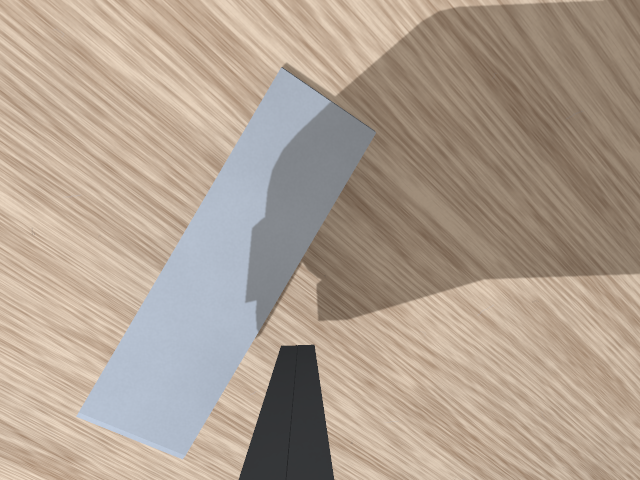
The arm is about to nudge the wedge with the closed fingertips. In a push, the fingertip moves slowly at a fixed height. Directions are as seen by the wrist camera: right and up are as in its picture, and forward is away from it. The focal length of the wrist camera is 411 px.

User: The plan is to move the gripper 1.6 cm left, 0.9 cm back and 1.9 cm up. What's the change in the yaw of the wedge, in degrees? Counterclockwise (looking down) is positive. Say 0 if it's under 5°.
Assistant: 21
